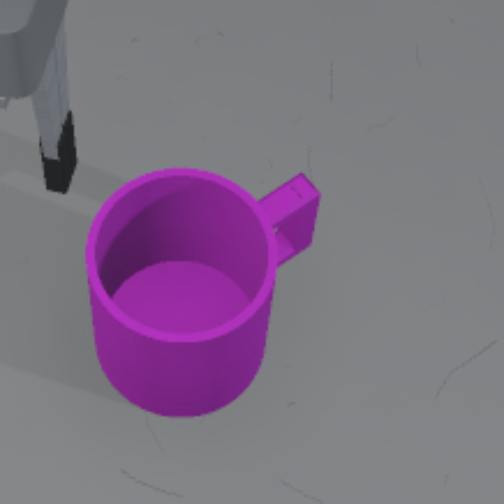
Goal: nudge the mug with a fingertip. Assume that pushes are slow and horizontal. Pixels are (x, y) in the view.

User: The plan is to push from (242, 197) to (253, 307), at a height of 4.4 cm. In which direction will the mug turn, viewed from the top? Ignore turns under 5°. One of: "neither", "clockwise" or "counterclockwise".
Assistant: clockwise
